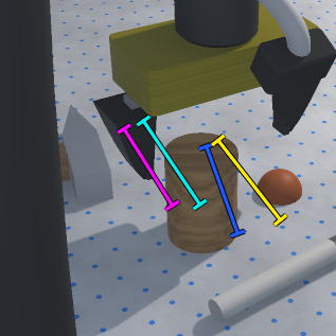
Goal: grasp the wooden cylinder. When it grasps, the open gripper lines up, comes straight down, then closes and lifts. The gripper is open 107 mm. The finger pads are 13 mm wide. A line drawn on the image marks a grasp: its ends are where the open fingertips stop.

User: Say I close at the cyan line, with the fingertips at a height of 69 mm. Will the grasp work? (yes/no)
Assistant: no
